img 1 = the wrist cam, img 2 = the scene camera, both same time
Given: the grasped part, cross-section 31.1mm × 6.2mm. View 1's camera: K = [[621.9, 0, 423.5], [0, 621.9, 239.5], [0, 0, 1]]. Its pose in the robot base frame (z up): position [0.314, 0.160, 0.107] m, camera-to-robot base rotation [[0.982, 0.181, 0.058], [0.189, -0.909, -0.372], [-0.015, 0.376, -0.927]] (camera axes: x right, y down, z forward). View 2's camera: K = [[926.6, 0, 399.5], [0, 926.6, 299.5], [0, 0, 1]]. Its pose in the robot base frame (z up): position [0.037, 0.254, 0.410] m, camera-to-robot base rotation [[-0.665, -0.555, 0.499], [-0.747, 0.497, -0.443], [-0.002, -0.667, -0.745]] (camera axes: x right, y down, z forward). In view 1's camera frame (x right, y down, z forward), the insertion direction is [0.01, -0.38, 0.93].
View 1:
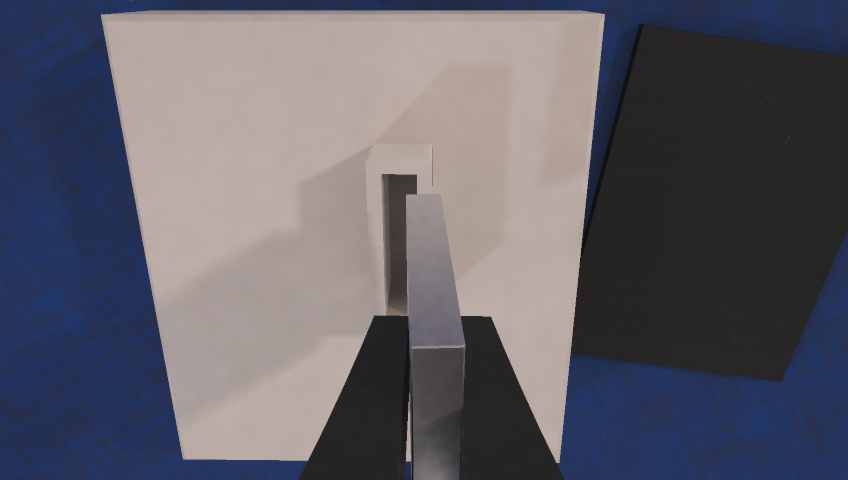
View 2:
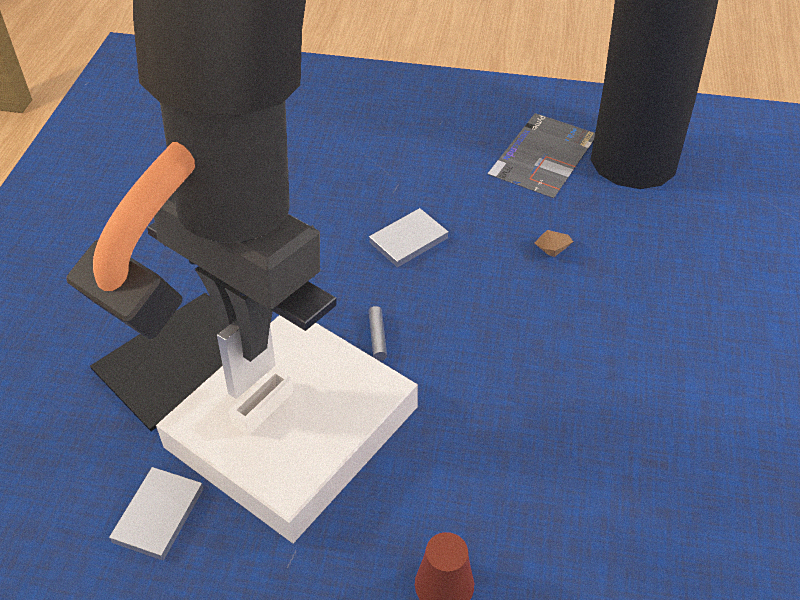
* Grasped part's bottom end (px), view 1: (423, 270)
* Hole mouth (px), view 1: (400, 249)
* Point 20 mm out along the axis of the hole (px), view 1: (394, 294)
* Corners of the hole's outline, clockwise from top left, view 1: (381, 174), (416, 174), (417, 318), (385, 318)
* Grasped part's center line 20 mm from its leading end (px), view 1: (427, 330)
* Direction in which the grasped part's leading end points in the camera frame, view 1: [-0.04, -0.44, 0.90]
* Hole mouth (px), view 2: (260, 394)
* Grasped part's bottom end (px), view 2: (252, 379)
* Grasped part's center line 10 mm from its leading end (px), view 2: (250, 367)
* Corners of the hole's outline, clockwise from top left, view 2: (236, 410), (275, 373), (284, 379), (245, 416)
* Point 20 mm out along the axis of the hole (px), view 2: (256, 372)
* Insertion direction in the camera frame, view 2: [0.00, 0.67, 0.74]
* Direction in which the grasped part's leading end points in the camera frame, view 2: [0.00, 0.73, 0.68]
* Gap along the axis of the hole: 9.6 mm
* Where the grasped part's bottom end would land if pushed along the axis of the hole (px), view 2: (254, 390)
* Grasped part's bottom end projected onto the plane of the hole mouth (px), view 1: (424, 250)
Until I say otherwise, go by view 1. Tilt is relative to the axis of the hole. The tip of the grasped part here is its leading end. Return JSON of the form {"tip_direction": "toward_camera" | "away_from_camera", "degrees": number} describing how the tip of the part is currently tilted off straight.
{"tip_direction": "toward_camera", "degrees": 3.9}
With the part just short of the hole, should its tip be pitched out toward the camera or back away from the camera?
Back away from the camera
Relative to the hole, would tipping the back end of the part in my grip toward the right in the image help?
No
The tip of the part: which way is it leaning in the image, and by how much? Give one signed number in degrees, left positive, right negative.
3.3°
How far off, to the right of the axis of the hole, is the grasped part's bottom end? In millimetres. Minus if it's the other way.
+4.8
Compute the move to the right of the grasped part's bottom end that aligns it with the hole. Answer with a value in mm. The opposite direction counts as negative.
-4.8
